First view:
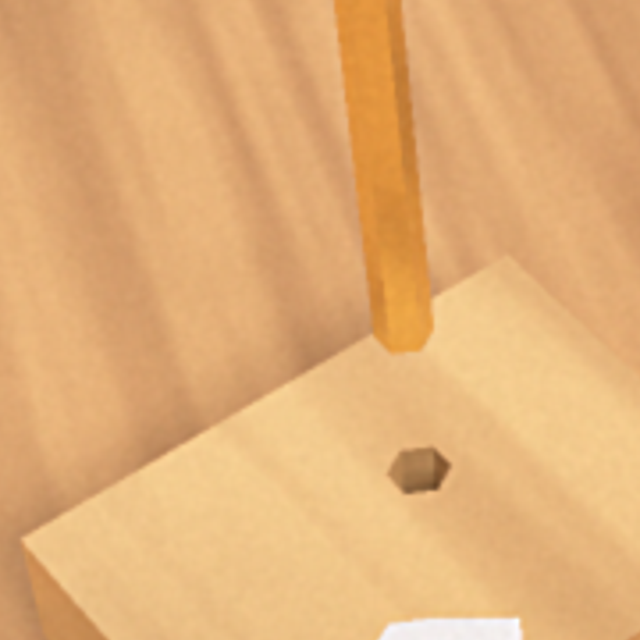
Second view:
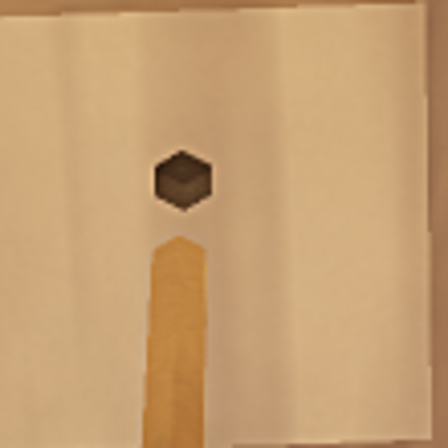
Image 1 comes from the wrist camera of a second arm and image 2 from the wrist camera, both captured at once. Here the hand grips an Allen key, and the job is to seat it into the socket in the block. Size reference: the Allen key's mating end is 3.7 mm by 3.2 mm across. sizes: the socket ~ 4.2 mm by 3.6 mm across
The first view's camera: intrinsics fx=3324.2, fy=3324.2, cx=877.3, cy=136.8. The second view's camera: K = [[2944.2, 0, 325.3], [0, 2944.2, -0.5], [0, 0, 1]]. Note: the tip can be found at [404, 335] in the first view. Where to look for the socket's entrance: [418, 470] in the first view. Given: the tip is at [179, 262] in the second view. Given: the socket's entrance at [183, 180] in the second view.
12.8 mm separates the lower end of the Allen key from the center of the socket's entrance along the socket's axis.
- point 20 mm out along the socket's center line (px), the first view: [395, 254]
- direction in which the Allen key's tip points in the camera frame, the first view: [-0.03, 0.71, 0.70]
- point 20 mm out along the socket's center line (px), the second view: [178, 312]
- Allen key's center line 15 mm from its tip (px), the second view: [176, 371]
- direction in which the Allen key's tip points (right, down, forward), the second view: [-0.03, -0.31, 0.95]
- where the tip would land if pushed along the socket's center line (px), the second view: [182, 180]
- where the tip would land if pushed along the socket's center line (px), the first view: [418, 470]
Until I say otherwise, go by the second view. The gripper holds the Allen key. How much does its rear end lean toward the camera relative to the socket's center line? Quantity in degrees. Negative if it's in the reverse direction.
0.3
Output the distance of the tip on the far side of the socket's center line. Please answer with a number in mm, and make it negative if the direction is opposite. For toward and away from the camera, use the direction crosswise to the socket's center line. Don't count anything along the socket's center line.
0.0
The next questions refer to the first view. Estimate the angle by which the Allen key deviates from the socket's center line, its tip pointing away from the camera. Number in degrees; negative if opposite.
-0.3
